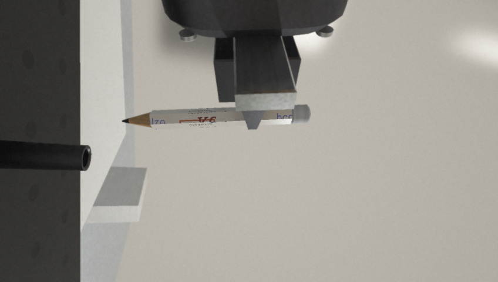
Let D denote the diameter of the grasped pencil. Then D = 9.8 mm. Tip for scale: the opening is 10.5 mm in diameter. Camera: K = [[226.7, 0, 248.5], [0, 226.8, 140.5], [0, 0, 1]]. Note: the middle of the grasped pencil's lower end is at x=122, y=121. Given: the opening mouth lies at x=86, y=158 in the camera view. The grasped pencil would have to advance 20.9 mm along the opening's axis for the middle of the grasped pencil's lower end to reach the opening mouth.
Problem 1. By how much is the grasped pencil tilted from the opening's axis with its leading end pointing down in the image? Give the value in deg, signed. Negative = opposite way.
6
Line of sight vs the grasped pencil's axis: 63°
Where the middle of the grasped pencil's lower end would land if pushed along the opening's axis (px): x=73, y=116
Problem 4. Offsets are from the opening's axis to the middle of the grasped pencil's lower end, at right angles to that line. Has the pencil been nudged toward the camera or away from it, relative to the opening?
Toward it
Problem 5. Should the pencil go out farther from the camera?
Yes
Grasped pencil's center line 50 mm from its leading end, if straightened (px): x=219, y=129
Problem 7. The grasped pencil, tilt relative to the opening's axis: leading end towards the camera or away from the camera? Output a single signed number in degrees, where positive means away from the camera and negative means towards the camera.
16
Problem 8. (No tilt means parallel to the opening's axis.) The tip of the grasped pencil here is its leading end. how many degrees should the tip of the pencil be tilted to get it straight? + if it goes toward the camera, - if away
+16°
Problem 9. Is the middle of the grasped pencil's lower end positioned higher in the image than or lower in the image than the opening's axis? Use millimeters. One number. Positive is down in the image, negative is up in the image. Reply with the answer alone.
-21
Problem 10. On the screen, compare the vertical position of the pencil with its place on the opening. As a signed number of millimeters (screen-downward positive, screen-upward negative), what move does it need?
+21 mm
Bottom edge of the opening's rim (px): x=85, y=167
